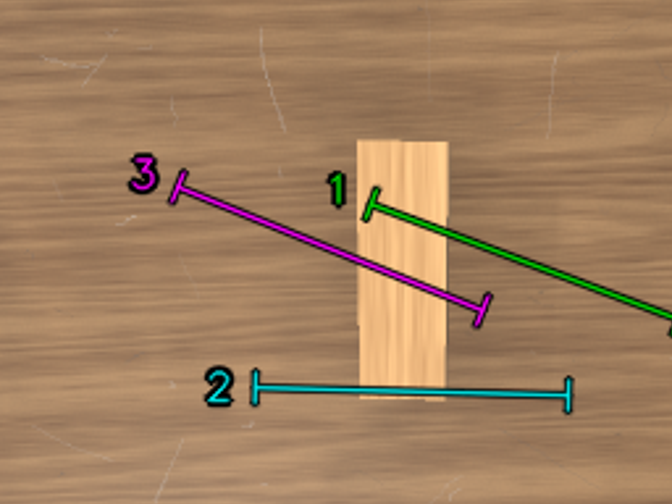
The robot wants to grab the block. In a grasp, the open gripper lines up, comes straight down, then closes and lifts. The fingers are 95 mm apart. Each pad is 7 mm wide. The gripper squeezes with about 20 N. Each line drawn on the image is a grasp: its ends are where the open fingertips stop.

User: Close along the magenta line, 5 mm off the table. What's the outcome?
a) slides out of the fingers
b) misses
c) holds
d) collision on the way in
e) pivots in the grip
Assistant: c
